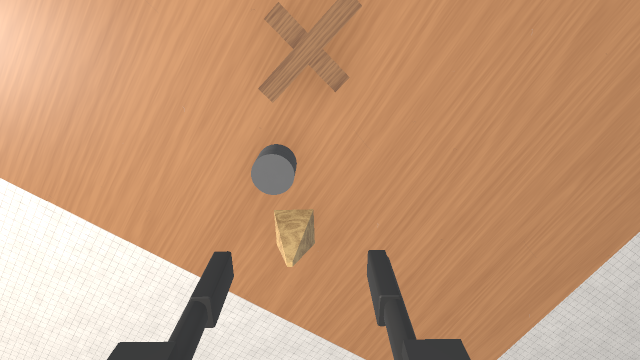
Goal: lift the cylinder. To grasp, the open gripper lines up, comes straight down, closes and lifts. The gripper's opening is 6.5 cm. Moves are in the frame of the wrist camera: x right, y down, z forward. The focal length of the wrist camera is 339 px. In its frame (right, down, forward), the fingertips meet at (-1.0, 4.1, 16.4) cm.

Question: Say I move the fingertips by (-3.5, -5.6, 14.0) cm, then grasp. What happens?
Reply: It's held firmly, and lifts cleanly.

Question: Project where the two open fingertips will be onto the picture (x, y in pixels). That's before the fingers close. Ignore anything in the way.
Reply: (234, 163) and (306, 162)

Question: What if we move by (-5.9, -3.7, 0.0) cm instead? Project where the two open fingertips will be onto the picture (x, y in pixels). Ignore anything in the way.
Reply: (110, 189) and (245, 187)

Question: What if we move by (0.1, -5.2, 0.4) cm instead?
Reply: (236, 158) and (367, 156)

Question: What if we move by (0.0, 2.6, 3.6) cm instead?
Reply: (248, 293) and (358, 291)

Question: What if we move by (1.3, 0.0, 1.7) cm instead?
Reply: (265, 256) and (387, 255)

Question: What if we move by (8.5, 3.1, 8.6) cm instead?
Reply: (378, 277) and (466, 276)

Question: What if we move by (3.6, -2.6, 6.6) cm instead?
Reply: (311, 201) and (407, 200)

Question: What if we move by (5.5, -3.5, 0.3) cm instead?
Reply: (346, 191) and (477, 190)

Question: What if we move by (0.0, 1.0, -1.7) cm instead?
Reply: (223, 297) and (372, 295)
